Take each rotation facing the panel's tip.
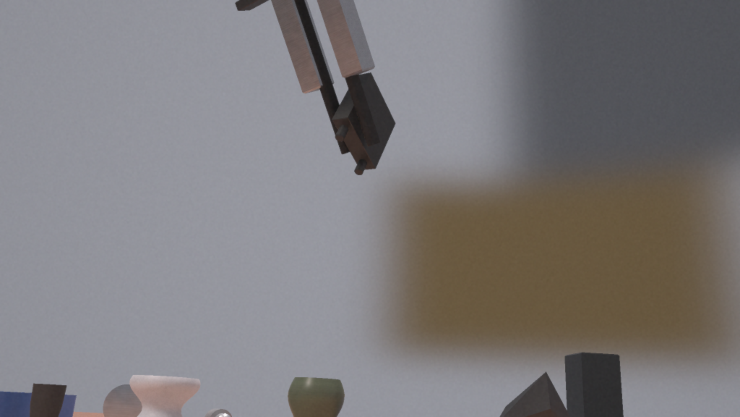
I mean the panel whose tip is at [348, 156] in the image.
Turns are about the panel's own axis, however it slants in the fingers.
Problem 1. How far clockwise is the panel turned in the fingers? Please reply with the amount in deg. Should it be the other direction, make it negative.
9
